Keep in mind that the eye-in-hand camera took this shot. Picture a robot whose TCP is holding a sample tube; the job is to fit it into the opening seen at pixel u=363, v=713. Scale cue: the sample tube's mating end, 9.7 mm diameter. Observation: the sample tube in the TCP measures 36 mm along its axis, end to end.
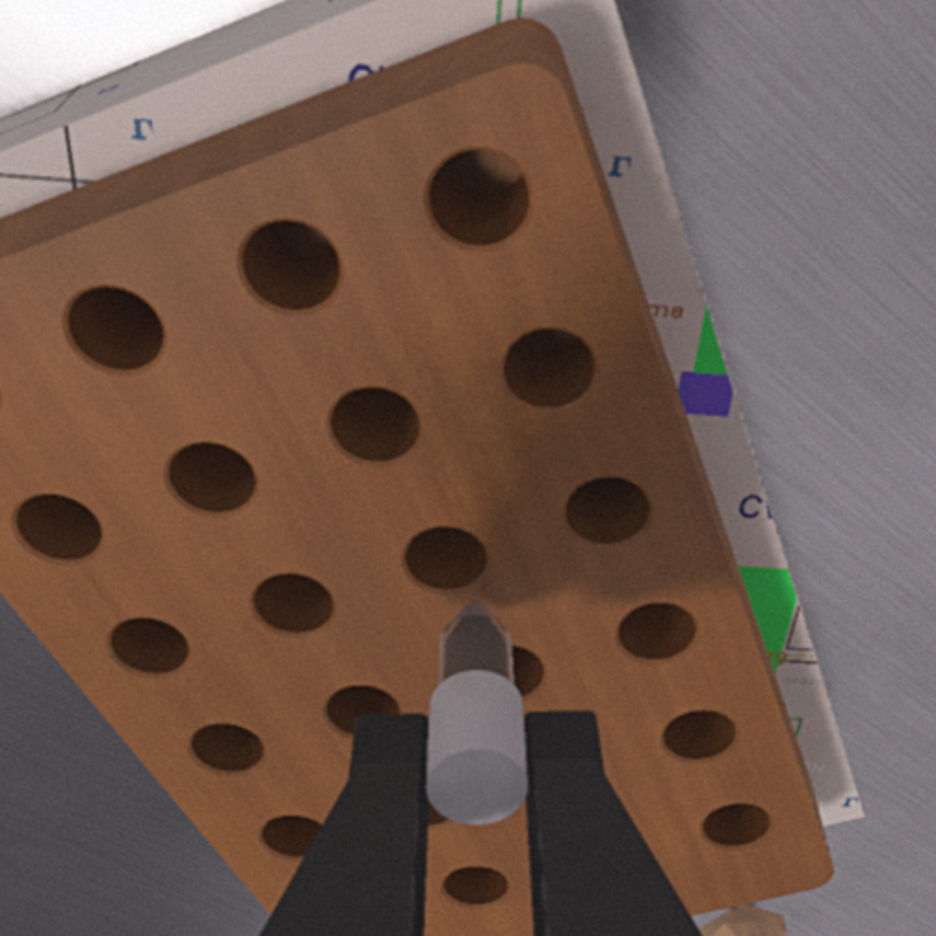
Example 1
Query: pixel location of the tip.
(474, 606)

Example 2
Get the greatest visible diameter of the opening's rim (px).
74

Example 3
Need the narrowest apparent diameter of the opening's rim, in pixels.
51

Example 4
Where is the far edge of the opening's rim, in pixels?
(361, 738)

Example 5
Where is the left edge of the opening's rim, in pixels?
(325, 710)

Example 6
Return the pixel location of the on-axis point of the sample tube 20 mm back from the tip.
(476, 698)

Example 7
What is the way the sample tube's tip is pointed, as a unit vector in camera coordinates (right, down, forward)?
[-0.04, -0.50, 0.87]

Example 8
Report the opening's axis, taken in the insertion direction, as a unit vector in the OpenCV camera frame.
[-0.01, -0.59, 0.81]

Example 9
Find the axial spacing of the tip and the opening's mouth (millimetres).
2.7

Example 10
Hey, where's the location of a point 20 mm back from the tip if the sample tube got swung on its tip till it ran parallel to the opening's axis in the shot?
(470, 711)

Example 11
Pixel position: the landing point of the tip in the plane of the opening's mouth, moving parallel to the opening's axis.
(475, 594)

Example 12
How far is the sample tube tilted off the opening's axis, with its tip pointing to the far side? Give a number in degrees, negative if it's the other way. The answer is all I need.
6.8

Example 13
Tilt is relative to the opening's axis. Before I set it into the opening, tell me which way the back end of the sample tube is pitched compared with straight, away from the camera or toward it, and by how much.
Toward the camera by 6.8°

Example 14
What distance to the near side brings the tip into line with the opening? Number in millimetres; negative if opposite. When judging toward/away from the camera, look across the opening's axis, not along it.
-26.4

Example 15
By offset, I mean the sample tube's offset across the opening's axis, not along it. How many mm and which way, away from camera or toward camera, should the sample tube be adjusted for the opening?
26.4 mm away from the camera.

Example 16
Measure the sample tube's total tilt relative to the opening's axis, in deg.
6.9
